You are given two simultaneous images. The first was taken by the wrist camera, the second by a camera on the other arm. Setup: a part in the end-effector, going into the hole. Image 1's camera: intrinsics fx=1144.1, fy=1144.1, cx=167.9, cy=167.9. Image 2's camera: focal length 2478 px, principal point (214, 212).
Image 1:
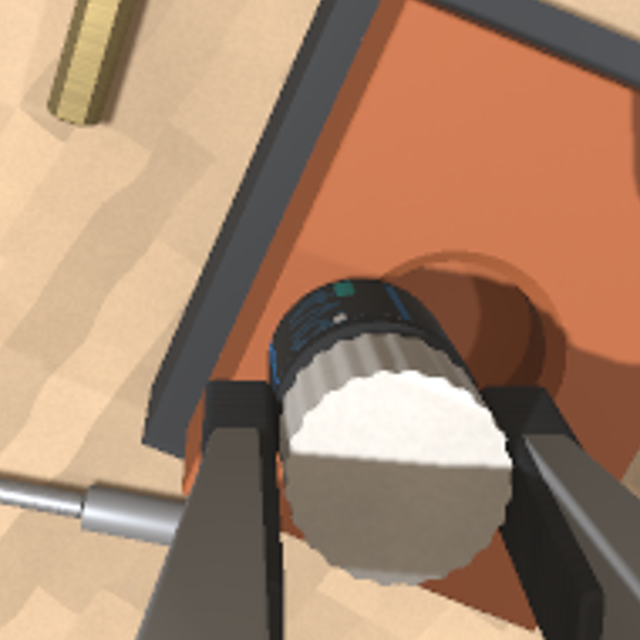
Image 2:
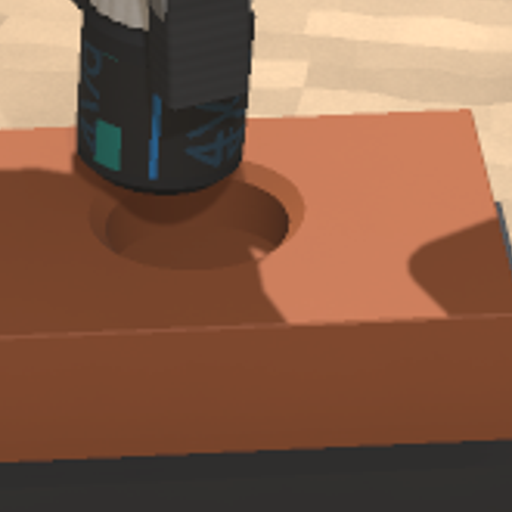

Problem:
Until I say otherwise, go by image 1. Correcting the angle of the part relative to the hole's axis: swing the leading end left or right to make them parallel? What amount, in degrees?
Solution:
Right, 3°

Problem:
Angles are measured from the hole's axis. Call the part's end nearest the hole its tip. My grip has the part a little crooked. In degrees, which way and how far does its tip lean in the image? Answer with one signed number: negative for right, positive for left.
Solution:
3°

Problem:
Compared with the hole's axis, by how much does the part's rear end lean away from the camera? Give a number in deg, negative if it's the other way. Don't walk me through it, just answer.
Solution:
-6

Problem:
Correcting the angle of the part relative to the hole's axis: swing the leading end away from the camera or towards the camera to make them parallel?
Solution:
Towards

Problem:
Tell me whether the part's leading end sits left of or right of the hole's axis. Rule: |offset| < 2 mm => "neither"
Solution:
Left

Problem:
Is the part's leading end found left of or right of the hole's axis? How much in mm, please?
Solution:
Left, 11.1 mm
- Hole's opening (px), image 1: (451, 358)
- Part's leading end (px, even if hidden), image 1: (356, 361)
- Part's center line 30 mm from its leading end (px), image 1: (389, 456)
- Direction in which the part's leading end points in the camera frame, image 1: [0.06, -0.14, 0.99]
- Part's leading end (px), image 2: (158, 161)
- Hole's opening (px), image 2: (196, 210)
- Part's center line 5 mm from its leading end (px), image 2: (161, 127)
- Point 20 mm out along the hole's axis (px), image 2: (191, 72)
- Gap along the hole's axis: 1.1 mm
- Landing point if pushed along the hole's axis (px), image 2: (158, 169)
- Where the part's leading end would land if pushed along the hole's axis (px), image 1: (355, 357)
